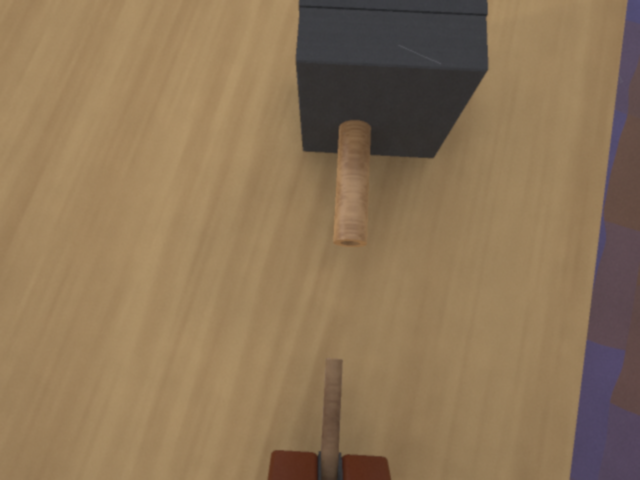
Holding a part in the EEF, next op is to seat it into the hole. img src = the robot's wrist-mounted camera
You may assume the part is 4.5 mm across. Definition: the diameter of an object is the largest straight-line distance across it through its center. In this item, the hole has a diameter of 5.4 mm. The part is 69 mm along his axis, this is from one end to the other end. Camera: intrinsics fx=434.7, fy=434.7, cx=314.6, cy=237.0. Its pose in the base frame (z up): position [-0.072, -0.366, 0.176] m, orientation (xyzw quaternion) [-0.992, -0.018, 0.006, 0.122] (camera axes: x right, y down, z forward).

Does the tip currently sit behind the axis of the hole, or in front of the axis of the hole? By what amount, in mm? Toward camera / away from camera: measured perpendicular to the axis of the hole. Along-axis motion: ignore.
1.2 mm behind
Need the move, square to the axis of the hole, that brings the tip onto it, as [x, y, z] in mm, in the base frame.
[2.8, -0.1, 1.3]
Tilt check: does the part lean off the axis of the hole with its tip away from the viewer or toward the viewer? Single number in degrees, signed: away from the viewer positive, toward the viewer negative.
0
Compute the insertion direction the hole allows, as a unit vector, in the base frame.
[0.02, 1.00, 0.00]
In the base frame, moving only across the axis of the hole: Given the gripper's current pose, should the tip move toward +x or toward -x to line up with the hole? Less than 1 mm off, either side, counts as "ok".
+x
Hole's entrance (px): (350, 243)
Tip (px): (334, 358)
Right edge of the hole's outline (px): (359, 243)
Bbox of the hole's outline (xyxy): [340, 240, 359, 245]
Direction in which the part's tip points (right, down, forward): [0.06, -0.97, 0.24]
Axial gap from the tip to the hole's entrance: 31.0 mm
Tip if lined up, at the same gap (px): (345, 359)
